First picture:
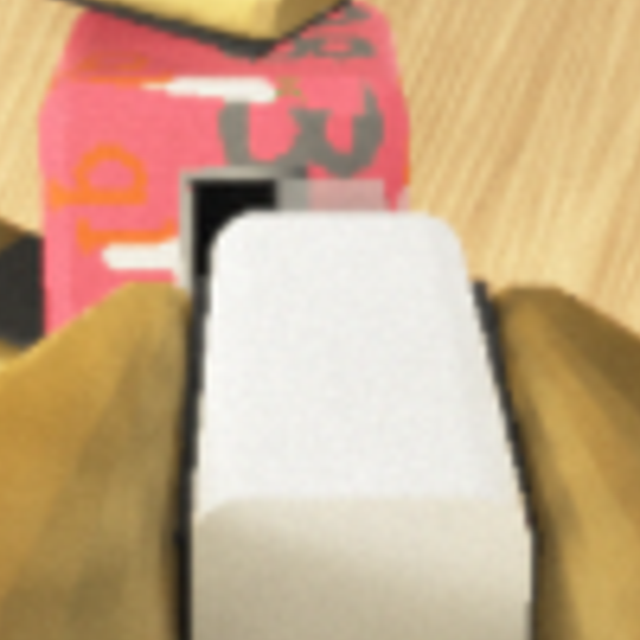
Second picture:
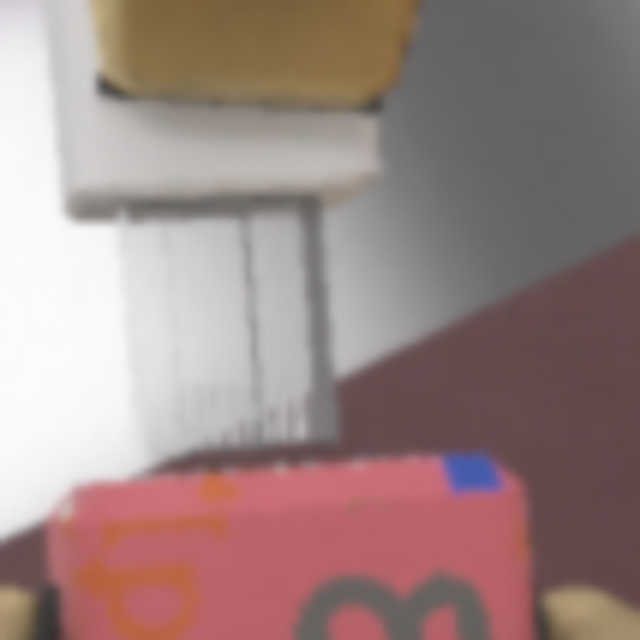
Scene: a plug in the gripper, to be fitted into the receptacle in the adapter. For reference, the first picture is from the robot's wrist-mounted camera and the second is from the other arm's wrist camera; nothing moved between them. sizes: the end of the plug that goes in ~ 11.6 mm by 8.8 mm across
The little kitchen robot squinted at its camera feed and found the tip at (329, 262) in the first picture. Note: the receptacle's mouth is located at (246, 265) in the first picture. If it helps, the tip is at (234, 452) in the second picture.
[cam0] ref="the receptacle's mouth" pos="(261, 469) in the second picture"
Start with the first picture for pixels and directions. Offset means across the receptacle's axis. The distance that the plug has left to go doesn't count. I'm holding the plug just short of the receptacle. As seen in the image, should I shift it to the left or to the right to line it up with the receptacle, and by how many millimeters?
To the left, 5.4 mm

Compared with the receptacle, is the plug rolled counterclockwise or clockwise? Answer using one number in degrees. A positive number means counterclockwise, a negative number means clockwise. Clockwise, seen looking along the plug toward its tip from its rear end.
-0.8
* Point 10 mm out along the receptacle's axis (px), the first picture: (243, 326)
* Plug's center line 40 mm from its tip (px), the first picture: (351, 585)
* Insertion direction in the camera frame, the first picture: [0.04, -0.33, 0.94]
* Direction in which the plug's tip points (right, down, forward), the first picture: [0.04, -0.33, 0.94]
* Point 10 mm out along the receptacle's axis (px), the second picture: (248, 298)
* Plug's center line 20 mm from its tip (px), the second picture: (209, 123)
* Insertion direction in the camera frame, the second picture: [0.08, 1.00, 0.05]
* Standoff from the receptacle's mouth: 1.1 mm
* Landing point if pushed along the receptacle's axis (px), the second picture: (236, 470)
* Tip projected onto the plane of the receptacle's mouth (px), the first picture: (329, 256)
